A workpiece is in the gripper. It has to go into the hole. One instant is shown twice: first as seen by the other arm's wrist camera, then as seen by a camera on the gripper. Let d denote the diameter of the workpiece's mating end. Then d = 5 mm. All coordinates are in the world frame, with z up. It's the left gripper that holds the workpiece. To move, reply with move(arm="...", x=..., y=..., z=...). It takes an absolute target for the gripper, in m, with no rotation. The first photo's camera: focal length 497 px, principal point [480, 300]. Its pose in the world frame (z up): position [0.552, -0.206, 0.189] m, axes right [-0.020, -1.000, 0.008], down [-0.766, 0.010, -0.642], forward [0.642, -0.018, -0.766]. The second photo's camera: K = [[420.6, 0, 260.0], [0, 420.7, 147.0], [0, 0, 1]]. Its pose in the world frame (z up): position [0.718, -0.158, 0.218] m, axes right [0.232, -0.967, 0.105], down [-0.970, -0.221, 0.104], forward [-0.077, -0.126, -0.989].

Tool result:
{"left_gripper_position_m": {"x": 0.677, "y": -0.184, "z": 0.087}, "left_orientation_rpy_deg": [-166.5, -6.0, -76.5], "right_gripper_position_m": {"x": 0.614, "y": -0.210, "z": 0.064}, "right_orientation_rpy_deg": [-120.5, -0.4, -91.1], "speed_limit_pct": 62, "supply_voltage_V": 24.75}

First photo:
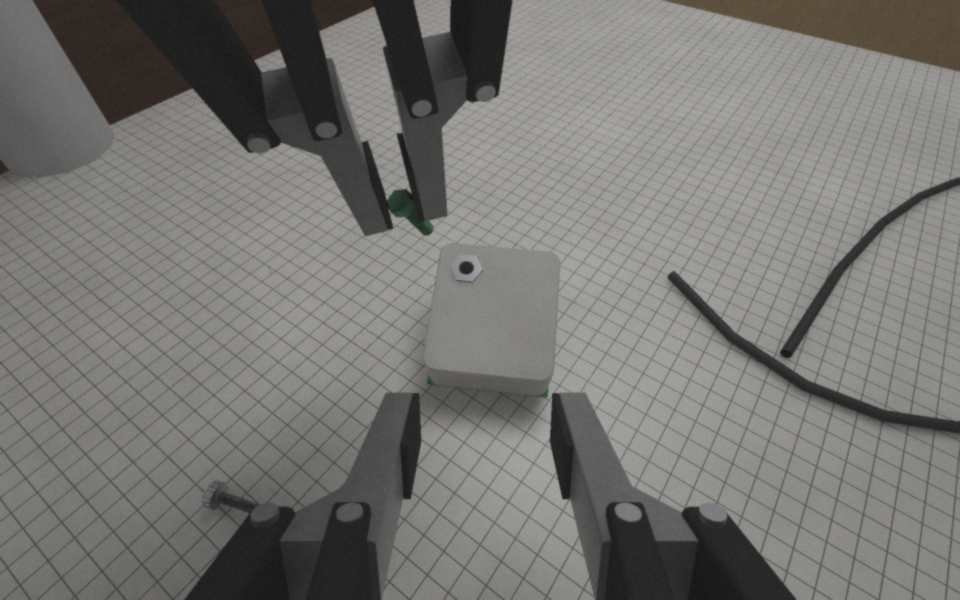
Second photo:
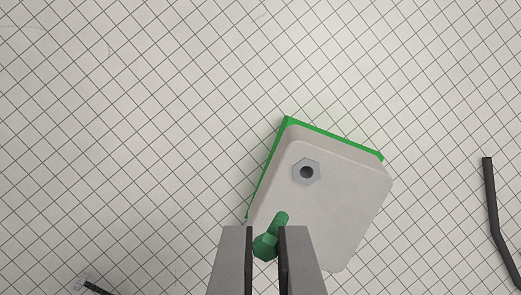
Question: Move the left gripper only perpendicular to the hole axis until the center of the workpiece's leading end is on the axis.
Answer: move(arm="left", x=0.681, y=-0.196, z=0.088)
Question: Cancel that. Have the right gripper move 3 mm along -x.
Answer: move(arm="right", x=0.611, y=-0.210, z=0.064)
